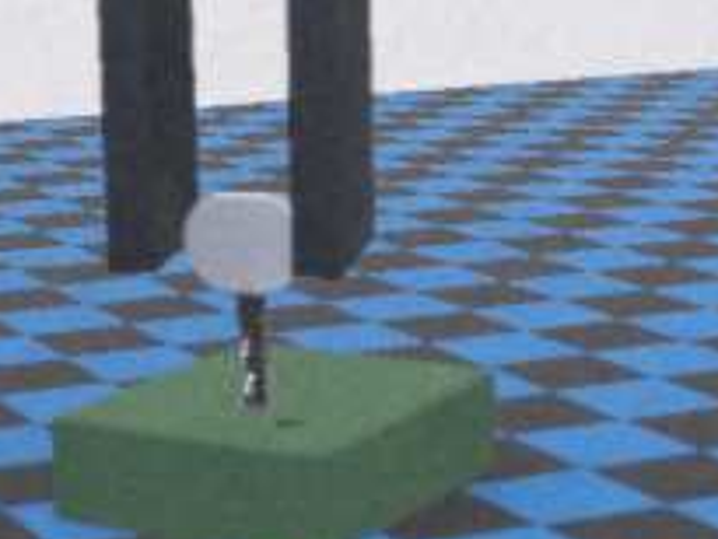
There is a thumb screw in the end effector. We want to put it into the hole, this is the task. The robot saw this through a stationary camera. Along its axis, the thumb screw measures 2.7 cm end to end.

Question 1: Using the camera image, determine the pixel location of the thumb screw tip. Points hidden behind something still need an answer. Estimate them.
(258, 406)
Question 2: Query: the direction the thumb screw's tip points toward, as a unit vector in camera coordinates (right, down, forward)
[0.07, 0.98, 0.19]
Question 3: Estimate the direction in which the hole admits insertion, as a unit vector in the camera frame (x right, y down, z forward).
[0.02, 0.98, 0.20]
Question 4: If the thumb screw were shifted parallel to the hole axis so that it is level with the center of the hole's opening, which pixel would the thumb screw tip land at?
(258, 432)
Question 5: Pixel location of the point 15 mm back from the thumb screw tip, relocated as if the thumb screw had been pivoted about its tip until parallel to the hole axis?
(256, 289)
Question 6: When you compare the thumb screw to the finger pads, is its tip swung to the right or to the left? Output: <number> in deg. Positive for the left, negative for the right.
-3.0
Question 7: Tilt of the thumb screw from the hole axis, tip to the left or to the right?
Right
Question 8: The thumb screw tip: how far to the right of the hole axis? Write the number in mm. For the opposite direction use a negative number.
-4.1
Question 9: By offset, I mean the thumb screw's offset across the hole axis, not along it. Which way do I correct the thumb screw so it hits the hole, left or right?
right
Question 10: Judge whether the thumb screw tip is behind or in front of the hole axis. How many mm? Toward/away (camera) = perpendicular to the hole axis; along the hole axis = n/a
4.1 mm in front
